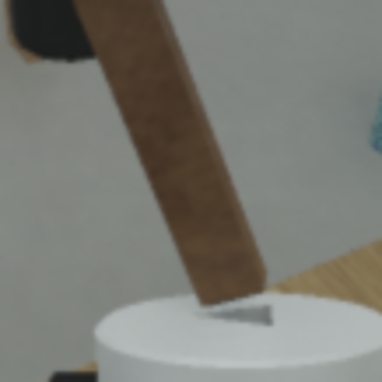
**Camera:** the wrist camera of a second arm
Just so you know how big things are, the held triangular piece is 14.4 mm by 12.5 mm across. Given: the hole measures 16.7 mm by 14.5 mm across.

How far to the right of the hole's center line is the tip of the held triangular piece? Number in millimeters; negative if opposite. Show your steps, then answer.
Tip at [245, 293], hole at [244, 314]
Gap along the axis ≈ 3.2 mm
Pushed straight in, it lands at [245, 311]
Its miss has a component of 1.2 px right
Scale that way ≈ 5.7 px/mm
Offset = 1.2 / 5.7 = 0.2 mm
Answer: 0.2

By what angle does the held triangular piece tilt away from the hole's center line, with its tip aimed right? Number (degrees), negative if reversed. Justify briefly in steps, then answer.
Tip at [245, 293]
30 mm back along its center line: [178, 123]
If it were straight, that would be at [245, 110]
The difference has a component of 67.3 px left
At about 6.12 px/mm, that's 67.3 / 6.12 = 11.0 mm
Its tail end leans asin(11.0 / 30) = 22° that way, so its tip points right
Answer: 22

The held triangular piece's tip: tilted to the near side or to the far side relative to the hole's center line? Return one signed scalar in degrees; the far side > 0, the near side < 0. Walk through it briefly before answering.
If it were straight, the held triangular piece would be seen about 79° from end-on
It's seen about 80° from end-on
Its tail end leans 80 - 79 = 1° to the far side, so its tip points to the near side
Answer: -1
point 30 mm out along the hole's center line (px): [244, 131]
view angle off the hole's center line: 77 degrees
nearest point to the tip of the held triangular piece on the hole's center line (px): [244, 296]
